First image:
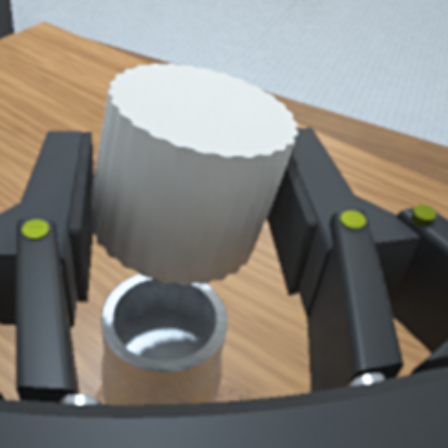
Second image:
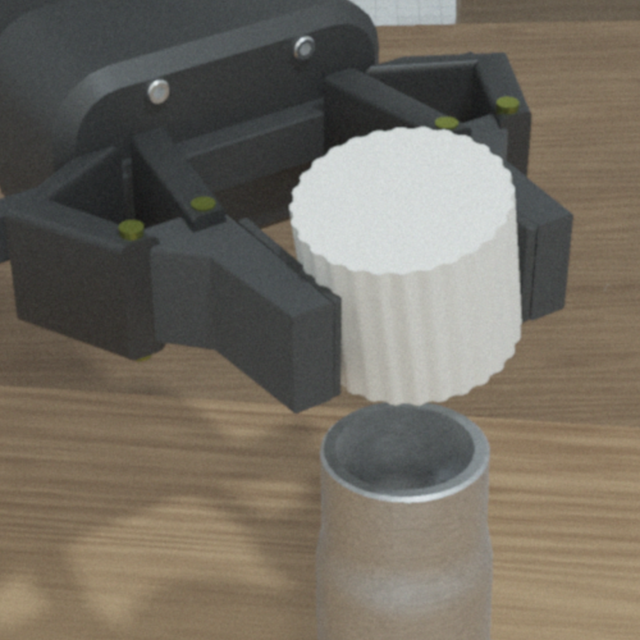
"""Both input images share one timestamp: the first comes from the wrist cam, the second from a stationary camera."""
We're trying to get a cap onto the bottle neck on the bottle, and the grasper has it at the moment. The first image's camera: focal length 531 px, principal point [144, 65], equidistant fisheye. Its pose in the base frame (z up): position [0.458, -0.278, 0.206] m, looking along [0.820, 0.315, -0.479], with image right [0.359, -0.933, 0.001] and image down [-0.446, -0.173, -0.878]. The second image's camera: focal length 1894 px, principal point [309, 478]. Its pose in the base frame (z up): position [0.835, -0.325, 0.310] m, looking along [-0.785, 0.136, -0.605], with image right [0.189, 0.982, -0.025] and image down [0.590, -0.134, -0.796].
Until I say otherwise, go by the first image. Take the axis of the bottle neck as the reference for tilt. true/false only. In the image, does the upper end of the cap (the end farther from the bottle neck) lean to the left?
false
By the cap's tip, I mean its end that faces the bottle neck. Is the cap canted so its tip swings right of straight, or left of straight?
Left
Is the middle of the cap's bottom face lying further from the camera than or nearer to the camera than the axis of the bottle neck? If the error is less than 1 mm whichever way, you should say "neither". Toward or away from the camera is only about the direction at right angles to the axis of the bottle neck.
Further
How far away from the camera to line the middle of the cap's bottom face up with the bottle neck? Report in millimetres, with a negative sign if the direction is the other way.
-5.0
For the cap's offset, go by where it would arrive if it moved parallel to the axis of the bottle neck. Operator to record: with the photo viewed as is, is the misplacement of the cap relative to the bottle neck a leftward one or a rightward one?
Rightward
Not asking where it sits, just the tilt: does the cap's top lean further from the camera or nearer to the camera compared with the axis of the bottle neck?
Further
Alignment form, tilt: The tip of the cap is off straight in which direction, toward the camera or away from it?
The tip is off straight by 7.2° toward the camera.
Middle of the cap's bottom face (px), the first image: [172, 224]
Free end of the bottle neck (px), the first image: [164, 316]
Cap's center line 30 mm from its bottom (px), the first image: [202, 112]
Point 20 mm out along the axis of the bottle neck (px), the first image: [166, 270]
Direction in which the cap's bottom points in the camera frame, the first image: [-0.18, 0.91, 0.37]
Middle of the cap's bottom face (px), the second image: [415, 329]
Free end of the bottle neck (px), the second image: [404, 447]
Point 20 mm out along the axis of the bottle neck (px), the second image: [405, 364]
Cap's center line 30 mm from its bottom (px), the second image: [402, 206]
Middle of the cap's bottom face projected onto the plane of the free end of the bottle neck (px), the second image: [414, 461]
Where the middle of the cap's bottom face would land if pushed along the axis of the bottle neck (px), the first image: [168, 302]
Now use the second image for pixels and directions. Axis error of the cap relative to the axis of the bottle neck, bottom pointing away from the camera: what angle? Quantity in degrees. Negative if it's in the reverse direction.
11.2
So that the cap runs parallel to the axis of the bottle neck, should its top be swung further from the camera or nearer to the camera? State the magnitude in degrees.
Further, 11.2 deg
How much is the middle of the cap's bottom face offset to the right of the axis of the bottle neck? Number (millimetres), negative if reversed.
1.9
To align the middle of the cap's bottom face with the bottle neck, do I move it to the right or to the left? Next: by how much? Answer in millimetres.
Left, 1.9 mm
